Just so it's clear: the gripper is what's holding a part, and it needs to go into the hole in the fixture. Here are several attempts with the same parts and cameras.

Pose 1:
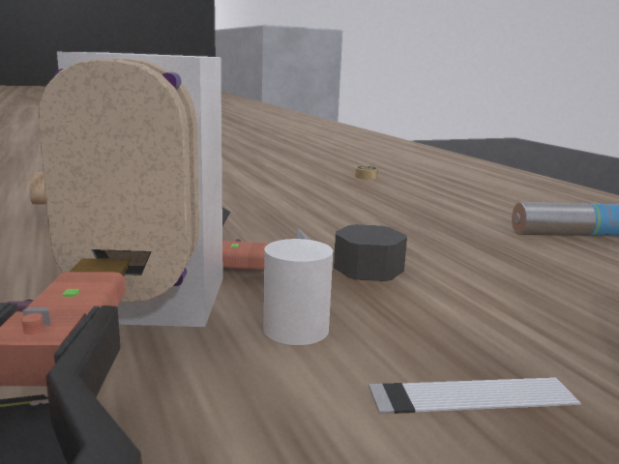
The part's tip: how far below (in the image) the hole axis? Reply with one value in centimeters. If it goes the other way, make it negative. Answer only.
0.05

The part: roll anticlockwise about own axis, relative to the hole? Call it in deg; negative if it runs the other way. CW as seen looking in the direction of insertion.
1.3

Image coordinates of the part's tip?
(107, 266)

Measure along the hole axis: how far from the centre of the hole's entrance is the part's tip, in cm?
0.21 cm

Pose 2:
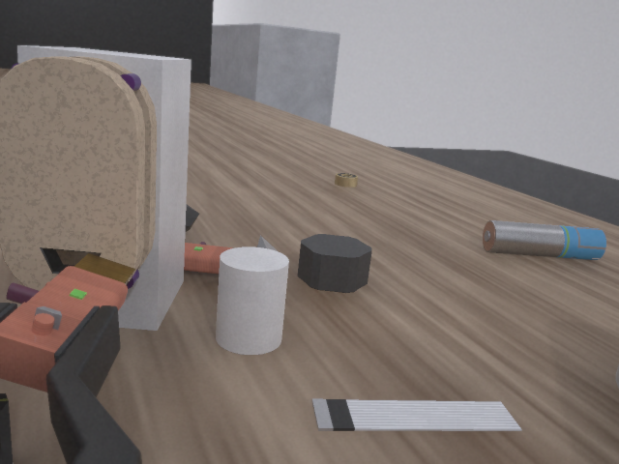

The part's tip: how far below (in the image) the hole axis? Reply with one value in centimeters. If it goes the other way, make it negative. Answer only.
0.19

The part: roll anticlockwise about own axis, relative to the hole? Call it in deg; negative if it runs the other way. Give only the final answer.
-14.7

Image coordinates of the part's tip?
(110, 268)

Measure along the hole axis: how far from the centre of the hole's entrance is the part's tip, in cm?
0.02 cm

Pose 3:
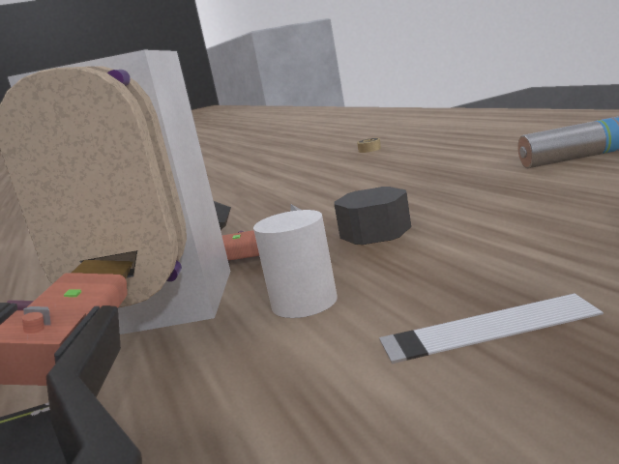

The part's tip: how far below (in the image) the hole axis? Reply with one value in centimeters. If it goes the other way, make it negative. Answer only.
-0.03

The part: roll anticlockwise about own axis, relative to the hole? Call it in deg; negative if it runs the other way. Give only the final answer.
-12.7

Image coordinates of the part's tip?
(110, 268)

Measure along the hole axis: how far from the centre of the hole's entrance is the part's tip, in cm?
0.15 cm

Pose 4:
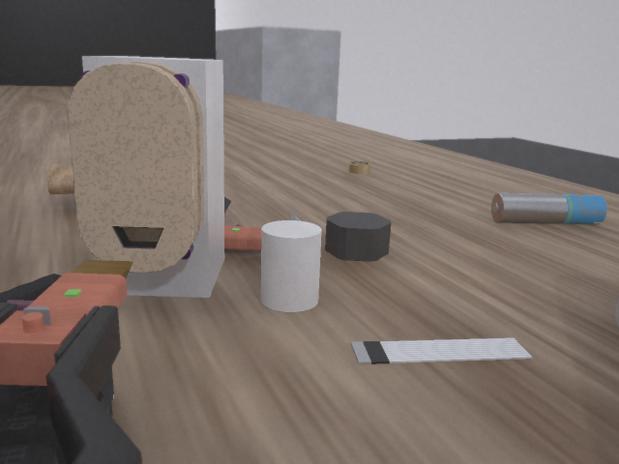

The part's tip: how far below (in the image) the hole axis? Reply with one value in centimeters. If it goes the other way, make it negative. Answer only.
0.00

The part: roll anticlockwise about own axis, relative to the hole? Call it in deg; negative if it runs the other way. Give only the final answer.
0.0

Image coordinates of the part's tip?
(110, 268)

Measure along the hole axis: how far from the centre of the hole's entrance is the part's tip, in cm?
2.95 cm

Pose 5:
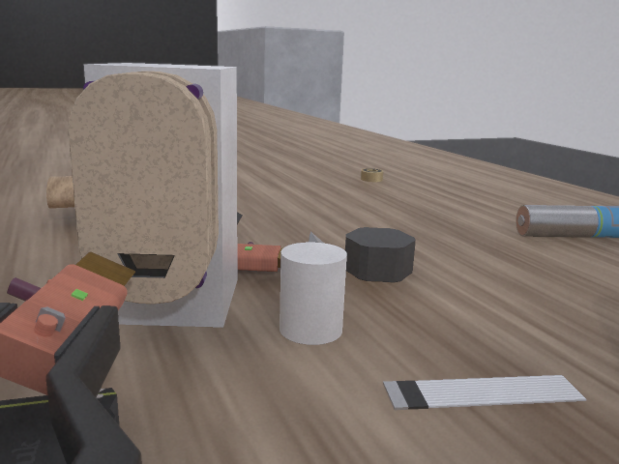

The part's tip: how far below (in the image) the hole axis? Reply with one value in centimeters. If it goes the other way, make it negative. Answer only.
-0.25

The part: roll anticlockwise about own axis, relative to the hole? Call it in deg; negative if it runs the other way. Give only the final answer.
-24.2

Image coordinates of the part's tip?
(110, 268)

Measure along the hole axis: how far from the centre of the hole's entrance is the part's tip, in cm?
0.88 cm

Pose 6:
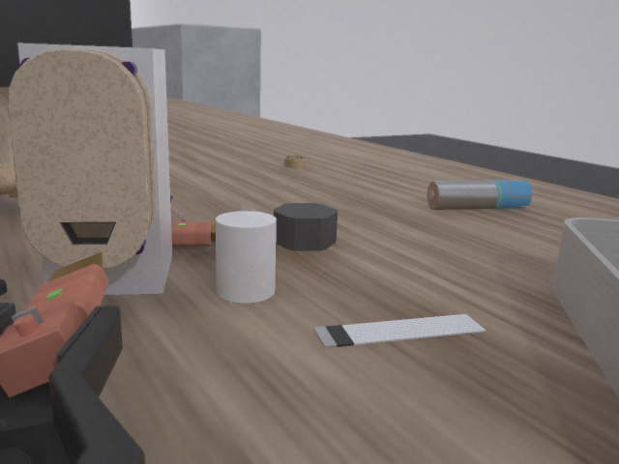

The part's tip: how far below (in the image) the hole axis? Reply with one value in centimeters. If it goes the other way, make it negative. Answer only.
0.36

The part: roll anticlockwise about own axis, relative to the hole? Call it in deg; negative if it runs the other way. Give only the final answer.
21.8

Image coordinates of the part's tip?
(83, 268)

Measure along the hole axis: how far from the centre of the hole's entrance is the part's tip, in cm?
2.33 cm

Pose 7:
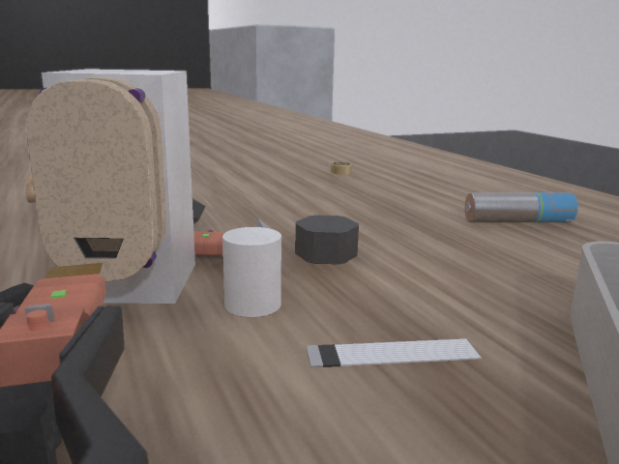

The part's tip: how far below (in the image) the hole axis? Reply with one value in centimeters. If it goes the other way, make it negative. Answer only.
-0.47

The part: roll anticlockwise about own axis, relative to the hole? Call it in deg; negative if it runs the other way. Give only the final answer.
2.0

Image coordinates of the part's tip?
(79, 273)

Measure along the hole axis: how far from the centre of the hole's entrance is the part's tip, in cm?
3.53 cm

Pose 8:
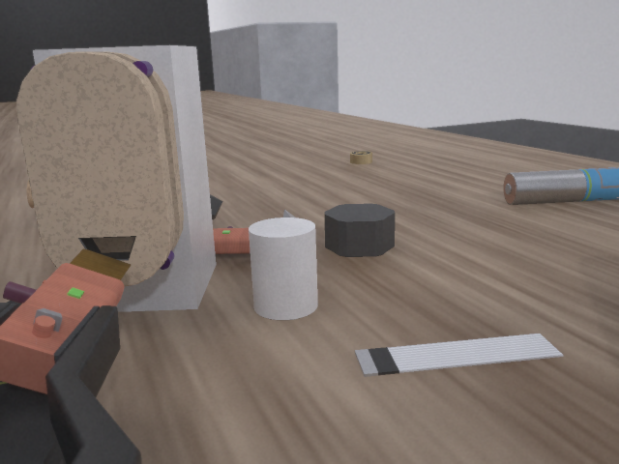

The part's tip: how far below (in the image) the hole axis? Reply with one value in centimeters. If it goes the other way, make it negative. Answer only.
0.17

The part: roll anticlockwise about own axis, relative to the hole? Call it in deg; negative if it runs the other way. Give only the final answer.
-23.4

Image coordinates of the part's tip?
(105, 264)

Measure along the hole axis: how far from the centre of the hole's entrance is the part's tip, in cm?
0.87 cm
